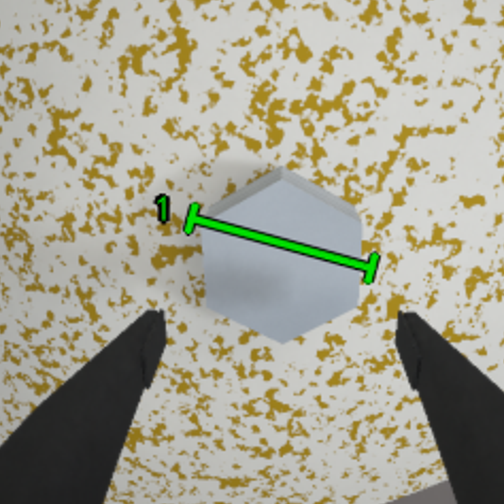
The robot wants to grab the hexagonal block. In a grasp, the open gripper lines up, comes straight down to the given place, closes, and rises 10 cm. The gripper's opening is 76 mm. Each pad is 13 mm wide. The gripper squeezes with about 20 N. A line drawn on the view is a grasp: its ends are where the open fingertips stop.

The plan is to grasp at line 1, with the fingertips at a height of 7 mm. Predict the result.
It's held firmly, and lifts cleanly.
